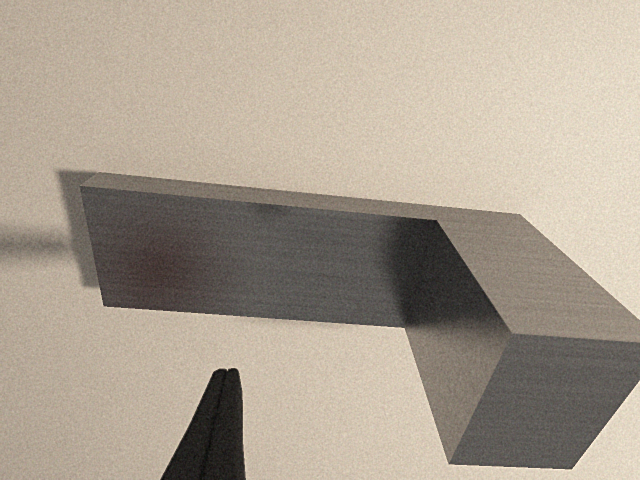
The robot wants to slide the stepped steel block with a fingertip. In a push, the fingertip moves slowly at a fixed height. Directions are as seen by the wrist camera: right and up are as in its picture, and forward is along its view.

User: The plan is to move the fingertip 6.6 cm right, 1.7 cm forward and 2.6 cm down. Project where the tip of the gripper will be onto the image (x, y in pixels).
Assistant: [487, 452]

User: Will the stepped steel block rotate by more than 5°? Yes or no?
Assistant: Yes
